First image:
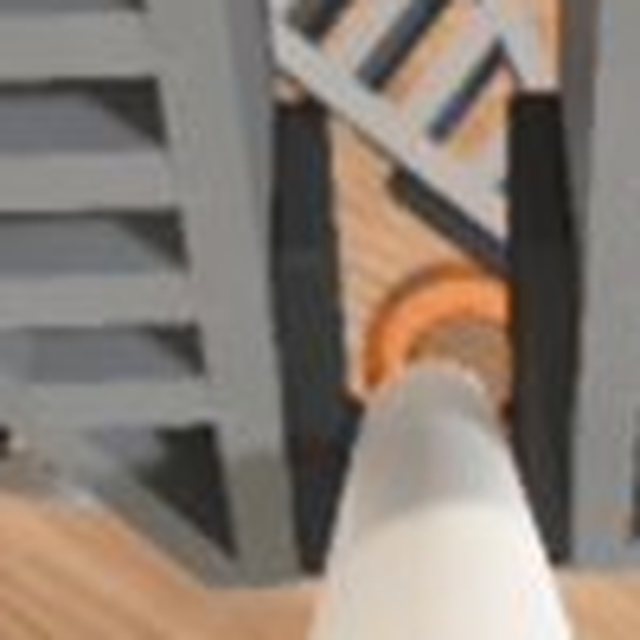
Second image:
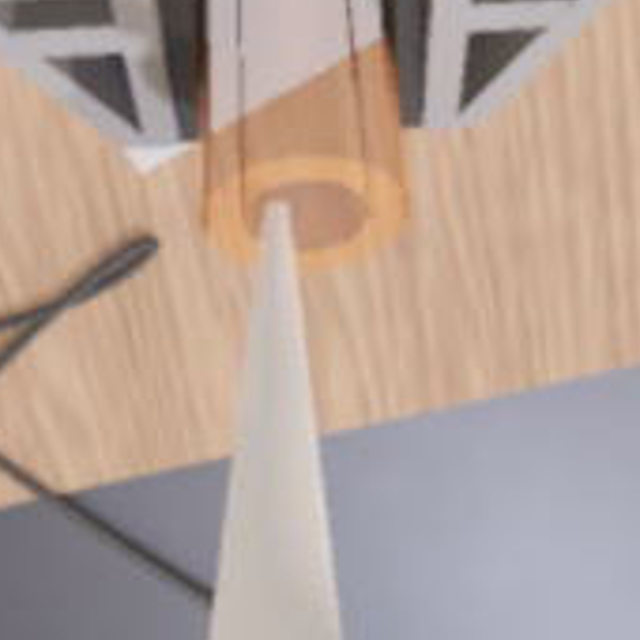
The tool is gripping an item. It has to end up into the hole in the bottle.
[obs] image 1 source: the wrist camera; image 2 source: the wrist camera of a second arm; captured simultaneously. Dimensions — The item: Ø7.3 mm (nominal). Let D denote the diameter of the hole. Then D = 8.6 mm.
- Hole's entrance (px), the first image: [465, 374]
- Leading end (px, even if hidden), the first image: [428, 381]
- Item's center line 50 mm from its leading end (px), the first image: [432, 475]
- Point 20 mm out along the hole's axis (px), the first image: [466, 382]
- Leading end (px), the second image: [275, 207]
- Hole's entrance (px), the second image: [306, 217]
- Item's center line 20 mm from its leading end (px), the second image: [275, 517]
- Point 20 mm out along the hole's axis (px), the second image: [322, 515]
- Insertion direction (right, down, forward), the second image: [-0.06, -0.75, 0.65]
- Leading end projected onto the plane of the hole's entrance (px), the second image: [275, 204]
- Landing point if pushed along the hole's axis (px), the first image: [428, 381]
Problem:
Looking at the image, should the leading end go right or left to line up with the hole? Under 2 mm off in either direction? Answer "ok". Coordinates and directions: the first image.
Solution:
Right
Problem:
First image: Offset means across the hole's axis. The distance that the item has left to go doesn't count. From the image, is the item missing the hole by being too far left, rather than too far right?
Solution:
Yes
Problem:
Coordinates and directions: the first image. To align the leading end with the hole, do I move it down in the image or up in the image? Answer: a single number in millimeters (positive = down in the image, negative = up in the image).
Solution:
-0.5
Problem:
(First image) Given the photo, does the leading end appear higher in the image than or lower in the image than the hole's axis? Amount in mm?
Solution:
Lower, 0.5 mm
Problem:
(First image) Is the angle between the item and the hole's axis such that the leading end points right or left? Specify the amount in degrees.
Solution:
Left, 1.0°
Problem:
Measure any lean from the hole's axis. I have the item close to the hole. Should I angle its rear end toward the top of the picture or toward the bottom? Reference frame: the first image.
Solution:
Top
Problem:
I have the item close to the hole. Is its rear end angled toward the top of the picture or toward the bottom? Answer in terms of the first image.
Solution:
Bottom
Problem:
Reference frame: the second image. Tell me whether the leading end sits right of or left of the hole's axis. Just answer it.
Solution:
Left
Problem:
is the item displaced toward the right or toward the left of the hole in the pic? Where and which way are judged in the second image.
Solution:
toward the left
